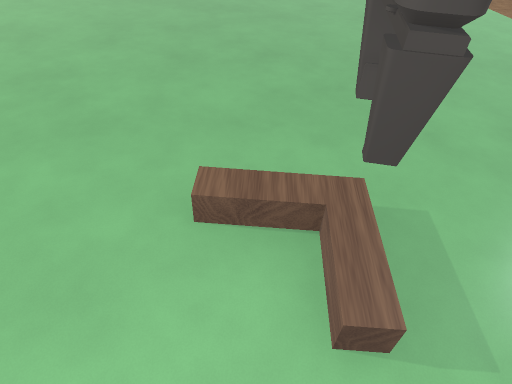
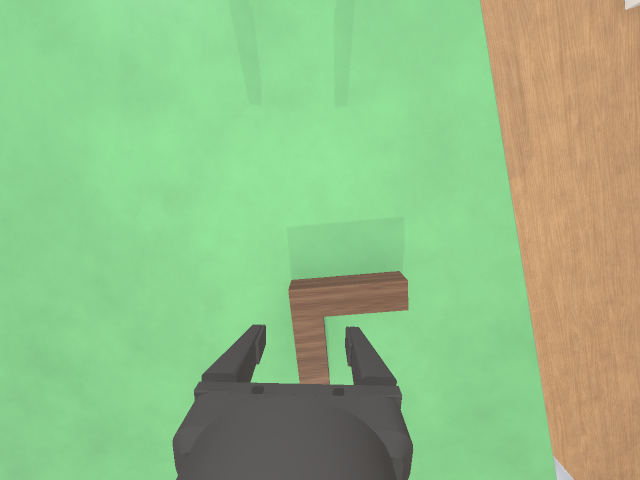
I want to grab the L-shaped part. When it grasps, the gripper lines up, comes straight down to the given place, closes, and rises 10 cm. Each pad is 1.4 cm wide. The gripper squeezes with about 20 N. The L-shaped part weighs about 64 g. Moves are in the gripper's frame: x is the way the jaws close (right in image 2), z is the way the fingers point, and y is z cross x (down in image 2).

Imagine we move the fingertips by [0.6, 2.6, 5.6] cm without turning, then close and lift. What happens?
It's held firmly, and lifts cleanly.
